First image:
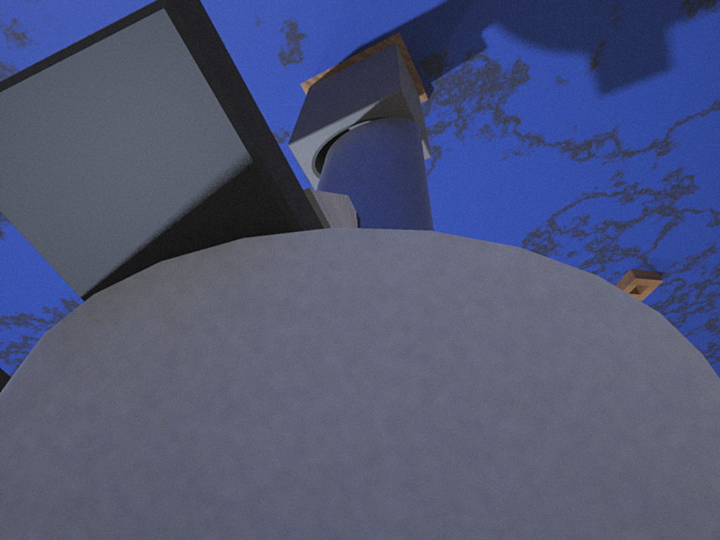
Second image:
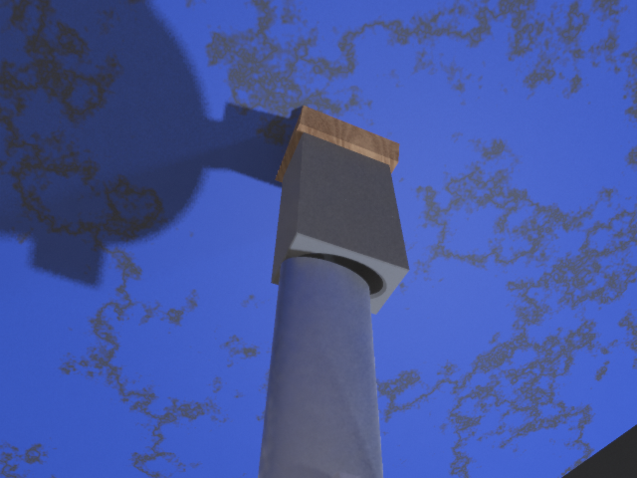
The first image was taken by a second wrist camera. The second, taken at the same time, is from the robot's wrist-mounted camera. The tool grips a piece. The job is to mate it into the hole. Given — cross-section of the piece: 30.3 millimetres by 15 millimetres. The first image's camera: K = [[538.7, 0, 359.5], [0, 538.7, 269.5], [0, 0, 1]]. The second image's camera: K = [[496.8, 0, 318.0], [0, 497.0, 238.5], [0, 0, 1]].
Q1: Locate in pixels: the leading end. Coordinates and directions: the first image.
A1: (372, 146)
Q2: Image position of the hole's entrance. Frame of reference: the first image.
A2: (359, 151)
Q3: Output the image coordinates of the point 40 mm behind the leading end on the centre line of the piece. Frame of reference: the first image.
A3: (367, 204)
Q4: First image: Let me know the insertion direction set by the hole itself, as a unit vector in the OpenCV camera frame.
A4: [0.03, -0.56, 0.83]
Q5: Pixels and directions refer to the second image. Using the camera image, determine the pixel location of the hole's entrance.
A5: (339, 277)
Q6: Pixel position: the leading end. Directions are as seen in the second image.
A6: (325, 279)
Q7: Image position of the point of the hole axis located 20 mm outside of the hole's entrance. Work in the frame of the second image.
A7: (340, 326)
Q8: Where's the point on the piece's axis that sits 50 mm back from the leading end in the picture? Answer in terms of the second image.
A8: (323, 432)
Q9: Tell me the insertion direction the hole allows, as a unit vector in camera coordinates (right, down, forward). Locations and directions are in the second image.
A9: [0.01, -0.64, 0.77]
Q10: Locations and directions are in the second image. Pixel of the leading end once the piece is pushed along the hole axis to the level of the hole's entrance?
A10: (325, 274)
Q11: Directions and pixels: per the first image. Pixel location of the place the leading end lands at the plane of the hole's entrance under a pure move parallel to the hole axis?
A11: (372, 144)
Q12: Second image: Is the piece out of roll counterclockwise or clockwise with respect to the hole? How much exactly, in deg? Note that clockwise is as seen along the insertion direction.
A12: clockwise, 3.4 deg
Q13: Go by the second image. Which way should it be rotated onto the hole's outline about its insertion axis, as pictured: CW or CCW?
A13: CCW
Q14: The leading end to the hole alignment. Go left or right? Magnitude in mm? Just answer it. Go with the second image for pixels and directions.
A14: right, 4.2 mm
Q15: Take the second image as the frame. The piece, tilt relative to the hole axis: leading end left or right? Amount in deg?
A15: right, 0.7 deg
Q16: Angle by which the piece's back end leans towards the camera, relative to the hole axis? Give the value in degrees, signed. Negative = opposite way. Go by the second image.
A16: -2.3
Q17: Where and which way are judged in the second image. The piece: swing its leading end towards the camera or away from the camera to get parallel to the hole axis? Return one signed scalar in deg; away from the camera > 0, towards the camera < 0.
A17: 2.3
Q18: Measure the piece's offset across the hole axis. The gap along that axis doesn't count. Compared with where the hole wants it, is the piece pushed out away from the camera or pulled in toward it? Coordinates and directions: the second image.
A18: Pulled in
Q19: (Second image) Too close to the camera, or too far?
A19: Too close.
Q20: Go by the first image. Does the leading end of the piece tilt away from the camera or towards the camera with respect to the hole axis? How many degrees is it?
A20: away, 1.9 deg
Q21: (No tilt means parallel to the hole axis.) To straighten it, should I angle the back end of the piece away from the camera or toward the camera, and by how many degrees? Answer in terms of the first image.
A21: Away from the camera, 1.9 degrees
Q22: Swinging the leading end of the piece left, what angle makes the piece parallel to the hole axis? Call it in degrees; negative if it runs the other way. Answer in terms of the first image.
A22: 1.4
